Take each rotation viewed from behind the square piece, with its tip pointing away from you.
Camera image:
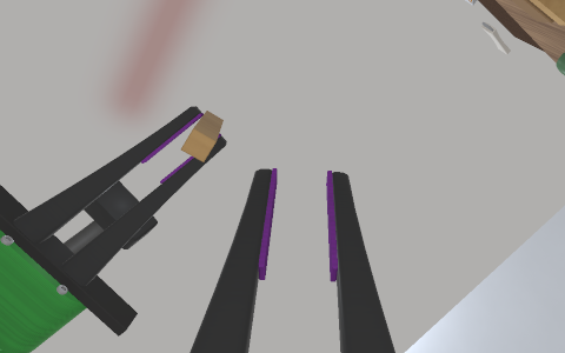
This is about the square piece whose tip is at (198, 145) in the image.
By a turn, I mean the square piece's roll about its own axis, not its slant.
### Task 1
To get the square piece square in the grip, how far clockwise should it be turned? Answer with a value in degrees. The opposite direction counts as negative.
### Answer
-19
